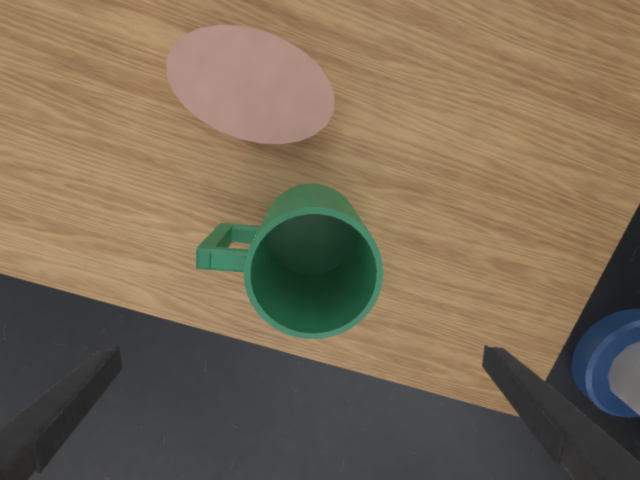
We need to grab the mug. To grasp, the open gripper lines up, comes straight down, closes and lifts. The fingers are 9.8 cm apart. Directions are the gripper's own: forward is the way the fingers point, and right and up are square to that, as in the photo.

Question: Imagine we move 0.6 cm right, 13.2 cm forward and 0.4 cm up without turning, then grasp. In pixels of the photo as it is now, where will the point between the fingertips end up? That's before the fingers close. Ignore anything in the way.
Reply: (316, 228)

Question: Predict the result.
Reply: It's held firmly, and lifts cleanly.

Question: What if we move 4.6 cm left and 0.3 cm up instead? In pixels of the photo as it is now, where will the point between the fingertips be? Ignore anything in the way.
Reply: (131, 346)

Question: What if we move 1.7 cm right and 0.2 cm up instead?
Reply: (366, 348)

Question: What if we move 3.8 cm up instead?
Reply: (305, 221)
